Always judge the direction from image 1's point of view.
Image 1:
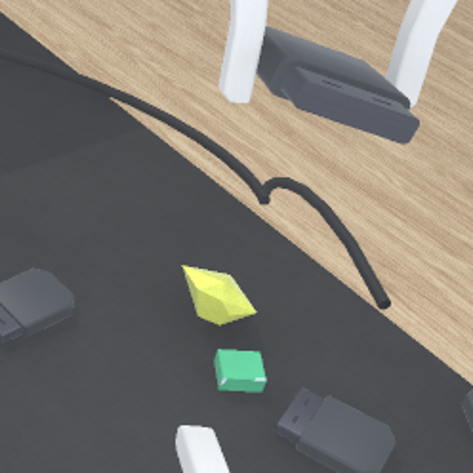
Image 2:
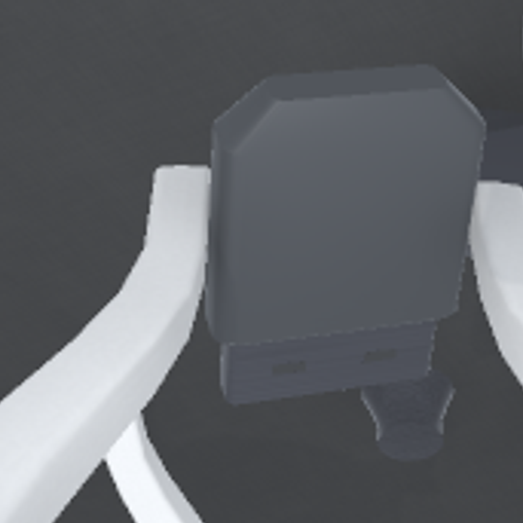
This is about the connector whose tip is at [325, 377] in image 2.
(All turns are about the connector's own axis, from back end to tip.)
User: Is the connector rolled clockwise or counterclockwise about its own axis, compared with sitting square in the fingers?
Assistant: clockwise
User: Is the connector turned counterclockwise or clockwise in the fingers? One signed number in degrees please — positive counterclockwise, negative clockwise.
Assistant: -15
